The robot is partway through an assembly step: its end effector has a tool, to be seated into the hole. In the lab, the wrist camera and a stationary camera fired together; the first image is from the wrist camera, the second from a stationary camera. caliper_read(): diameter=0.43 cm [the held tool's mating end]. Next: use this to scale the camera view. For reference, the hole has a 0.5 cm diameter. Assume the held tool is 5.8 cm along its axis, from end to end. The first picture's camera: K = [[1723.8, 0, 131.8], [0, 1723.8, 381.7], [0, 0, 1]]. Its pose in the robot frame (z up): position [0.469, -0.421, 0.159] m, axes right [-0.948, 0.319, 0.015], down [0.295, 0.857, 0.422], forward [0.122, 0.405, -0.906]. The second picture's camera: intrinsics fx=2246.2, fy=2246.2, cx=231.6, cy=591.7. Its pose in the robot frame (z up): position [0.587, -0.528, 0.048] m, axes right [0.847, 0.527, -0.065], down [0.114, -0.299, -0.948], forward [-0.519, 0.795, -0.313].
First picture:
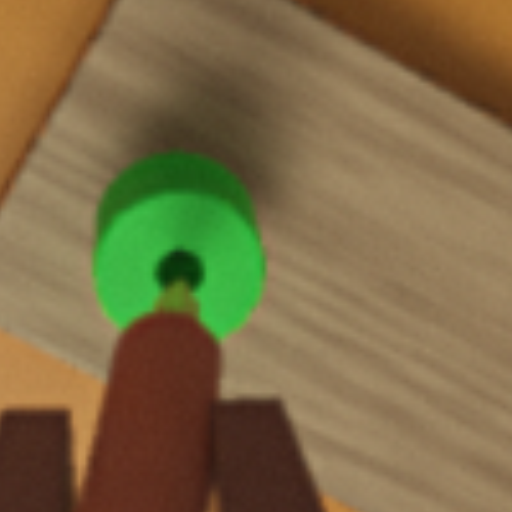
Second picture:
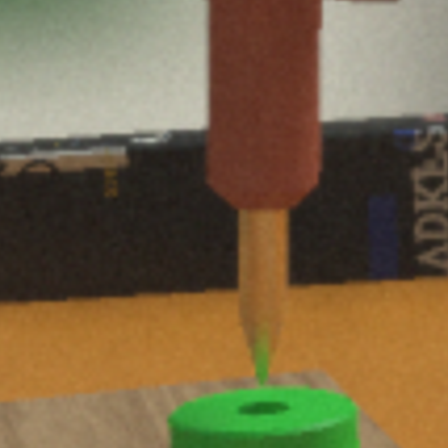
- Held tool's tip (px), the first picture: (180, 283)
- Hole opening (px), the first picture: (179, 272)
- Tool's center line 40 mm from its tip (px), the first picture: (148, 475)
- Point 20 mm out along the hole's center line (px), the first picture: (188, 355)
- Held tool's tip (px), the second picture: (262, 383)
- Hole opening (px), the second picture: (262, 408)
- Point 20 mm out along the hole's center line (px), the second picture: (248, 186)
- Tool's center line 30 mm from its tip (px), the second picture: (263, 44)
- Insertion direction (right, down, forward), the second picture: [0.06, 0.95, 0.31]
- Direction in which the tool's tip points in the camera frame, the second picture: [0.00, 0.92, 0.39]
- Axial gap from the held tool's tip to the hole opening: 2 mm
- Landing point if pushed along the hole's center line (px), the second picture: (263, 408)
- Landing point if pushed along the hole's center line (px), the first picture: (179, 274)

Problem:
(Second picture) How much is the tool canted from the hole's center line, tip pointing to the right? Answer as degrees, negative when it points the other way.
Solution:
-4

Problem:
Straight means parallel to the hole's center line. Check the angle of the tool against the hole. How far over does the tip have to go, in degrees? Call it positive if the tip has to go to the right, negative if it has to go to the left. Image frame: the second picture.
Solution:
+4°

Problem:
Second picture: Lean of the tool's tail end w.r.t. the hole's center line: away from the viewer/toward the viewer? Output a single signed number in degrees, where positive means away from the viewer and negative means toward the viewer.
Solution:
-5

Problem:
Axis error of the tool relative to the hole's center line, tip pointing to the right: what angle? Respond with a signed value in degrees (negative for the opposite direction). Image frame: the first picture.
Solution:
6

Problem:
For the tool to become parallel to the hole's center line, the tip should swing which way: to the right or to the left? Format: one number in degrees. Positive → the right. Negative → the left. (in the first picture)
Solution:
-6
